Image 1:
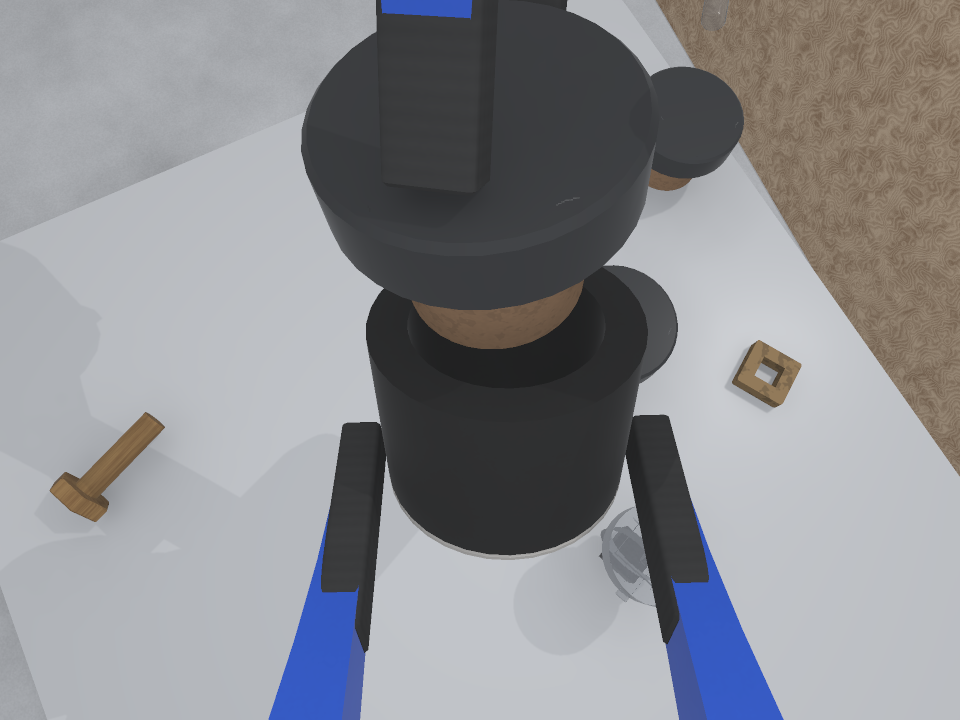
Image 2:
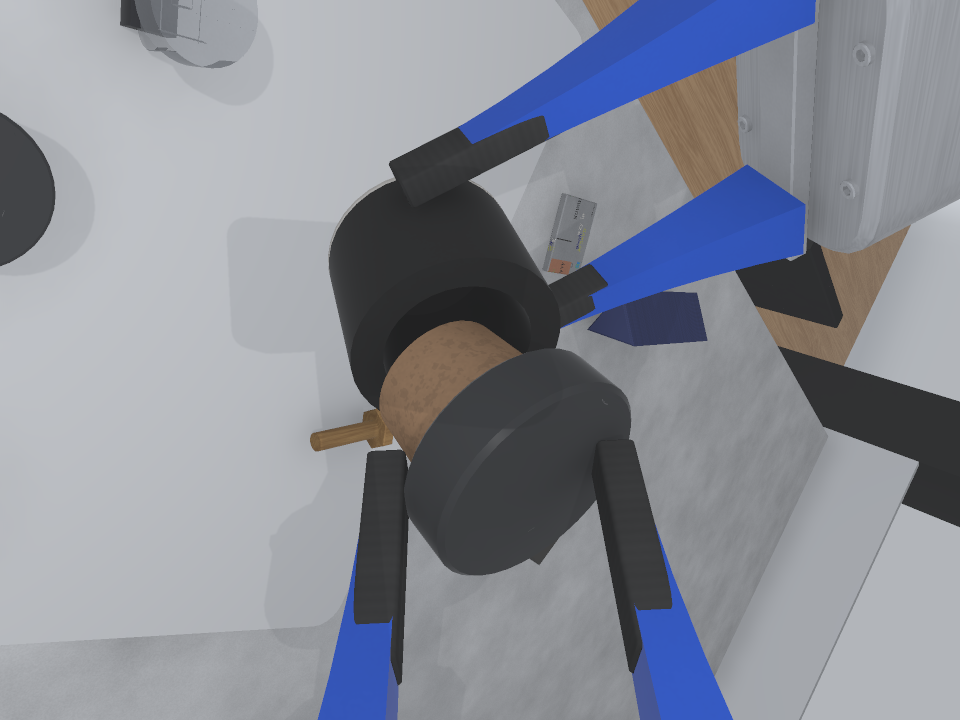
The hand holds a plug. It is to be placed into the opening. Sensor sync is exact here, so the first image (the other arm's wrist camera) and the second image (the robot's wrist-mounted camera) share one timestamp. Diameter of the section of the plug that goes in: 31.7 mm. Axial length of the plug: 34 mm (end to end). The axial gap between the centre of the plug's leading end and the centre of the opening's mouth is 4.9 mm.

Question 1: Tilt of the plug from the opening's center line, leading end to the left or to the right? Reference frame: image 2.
Left
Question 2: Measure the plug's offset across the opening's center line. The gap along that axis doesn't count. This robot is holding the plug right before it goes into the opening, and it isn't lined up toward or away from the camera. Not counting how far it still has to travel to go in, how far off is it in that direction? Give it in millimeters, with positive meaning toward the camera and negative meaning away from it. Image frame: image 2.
-2.1 mm
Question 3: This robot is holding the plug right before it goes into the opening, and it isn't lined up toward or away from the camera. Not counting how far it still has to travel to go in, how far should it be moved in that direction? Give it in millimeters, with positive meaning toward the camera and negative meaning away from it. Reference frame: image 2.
+2.1 mm
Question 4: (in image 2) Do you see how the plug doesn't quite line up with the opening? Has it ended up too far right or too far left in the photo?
It's ended up too far left.
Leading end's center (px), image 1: (495, 273)
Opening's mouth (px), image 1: (506, 319)
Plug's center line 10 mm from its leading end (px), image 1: (491, 234)
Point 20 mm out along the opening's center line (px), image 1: (507, 211)
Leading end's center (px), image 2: (441, 380)
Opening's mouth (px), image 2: (459, 349)
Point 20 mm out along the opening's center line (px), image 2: (486, 416)
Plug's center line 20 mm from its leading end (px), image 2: (497, 439)
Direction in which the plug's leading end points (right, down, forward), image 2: [-0.58, -0.55, 0.61]
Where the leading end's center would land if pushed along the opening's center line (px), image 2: (435, 365)
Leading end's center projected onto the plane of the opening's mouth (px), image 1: (495, 296)
